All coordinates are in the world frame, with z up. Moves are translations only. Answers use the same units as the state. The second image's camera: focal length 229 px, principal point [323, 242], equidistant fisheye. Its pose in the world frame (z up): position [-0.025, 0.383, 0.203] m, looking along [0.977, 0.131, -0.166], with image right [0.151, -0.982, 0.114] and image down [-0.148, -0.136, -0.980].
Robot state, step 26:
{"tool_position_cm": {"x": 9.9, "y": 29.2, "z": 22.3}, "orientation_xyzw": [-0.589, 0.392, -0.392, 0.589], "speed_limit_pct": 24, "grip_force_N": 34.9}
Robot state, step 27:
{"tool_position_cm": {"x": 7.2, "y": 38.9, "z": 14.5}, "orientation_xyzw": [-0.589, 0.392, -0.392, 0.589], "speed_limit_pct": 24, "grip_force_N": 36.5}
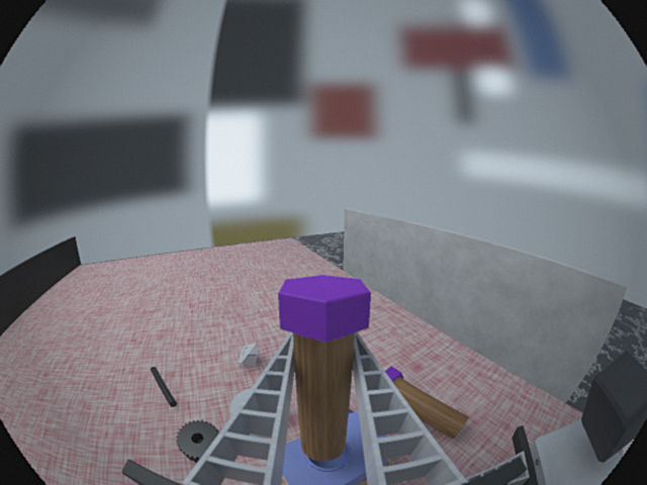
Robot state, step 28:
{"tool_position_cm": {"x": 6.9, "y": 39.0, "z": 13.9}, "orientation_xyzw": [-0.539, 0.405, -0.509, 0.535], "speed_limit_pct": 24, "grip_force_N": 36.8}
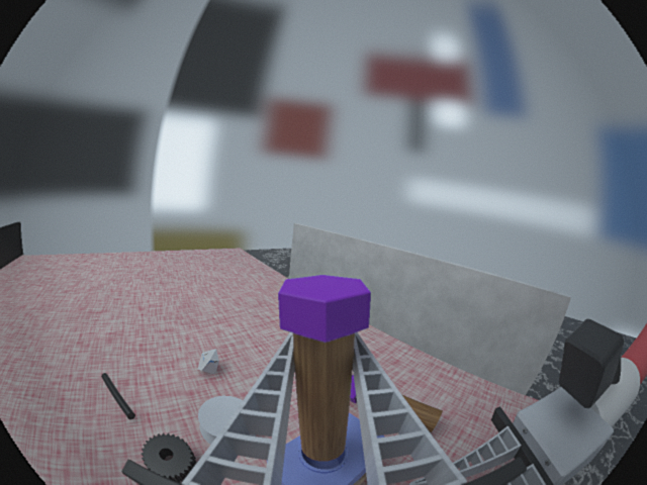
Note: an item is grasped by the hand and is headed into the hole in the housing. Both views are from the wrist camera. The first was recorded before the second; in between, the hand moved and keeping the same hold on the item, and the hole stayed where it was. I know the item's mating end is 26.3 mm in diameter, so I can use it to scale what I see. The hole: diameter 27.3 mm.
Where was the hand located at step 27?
{"x": 7.2, "y": 38.9, "z": 14.5}

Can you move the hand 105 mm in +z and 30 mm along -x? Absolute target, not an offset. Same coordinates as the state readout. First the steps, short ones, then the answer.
Now at {"x": 6.9, "y": 39.0, "z": 13.9}
Move by {"x": -3.0, "y": 0.0, "z": 10.5}
x: 6.9 - 3.0 = 3.9
y: 39.0 + 0.0 = 39.0
z: 13.9 + 10.5 = 24.4
Answer: {"x": 3.9, "y": 39.0, "z": 24.4}

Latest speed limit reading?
24%
